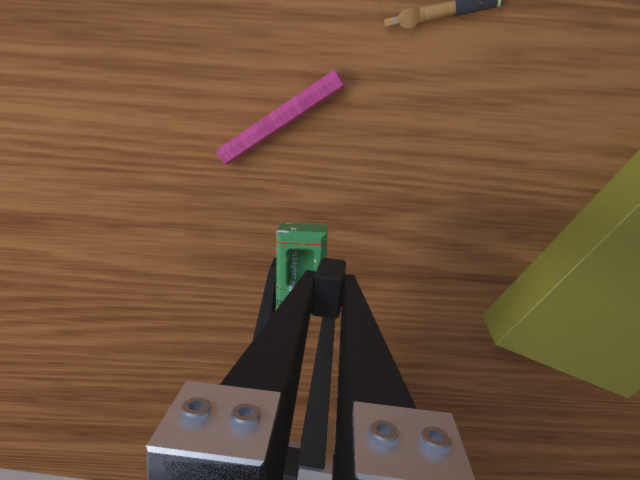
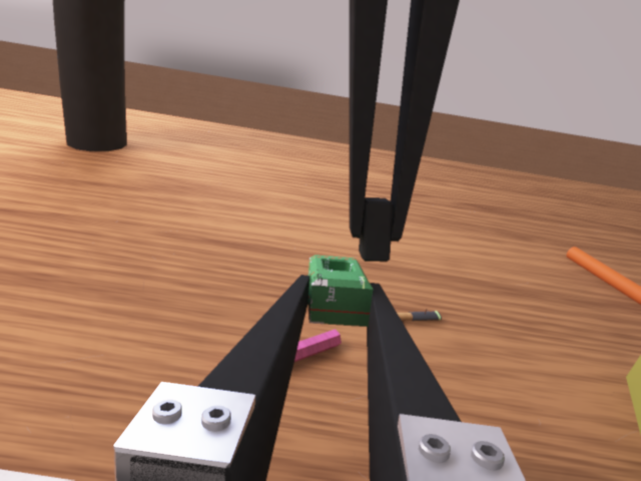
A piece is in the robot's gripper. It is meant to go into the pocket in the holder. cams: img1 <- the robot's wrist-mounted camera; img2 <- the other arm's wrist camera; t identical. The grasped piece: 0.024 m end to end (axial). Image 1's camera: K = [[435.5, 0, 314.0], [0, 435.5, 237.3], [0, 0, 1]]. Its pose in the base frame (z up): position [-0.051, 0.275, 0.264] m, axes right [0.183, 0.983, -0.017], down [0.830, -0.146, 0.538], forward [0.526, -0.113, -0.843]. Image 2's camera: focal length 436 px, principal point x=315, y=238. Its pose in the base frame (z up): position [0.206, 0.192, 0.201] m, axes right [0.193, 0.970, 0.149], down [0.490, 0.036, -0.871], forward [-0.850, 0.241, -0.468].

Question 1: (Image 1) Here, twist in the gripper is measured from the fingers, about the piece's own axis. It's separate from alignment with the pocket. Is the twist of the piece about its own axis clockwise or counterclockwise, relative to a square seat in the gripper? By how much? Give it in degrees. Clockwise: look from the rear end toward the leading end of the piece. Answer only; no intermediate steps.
Counterclockwise, 2 degrees
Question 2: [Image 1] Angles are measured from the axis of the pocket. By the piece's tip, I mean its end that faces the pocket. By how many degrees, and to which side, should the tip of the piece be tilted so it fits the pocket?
3° to the left
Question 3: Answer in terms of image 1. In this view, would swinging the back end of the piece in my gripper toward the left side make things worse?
Yes
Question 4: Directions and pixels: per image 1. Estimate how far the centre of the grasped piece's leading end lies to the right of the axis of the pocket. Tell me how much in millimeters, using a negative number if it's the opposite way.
+14.2
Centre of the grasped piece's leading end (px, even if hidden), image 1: x=332, y=276
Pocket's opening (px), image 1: x=300, y=268
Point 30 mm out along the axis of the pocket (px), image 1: x=292, y=295
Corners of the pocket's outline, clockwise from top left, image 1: x=287, y=249, x=314, y=250, x=313, y=288, x=286, y=286
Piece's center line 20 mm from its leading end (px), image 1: x=327, y=294
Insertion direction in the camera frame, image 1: [0.07, -0.26, 0.96]
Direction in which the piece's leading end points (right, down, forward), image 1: [0.13, -0.26, 0.96]
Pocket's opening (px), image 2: x=337, y=264
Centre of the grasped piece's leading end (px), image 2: x=373, y=257
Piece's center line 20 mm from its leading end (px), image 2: x=375, y=208
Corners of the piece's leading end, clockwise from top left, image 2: x=360, y=252, x=382, y=253, x=387, y=261, x=364, y=261
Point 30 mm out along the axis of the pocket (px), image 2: x=344, y=192
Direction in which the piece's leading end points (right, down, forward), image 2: [-0.02, 0.98, 0.19]
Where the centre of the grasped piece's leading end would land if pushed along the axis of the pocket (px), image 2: x=372, y=267
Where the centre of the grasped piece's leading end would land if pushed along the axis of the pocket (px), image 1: x=332, y=272
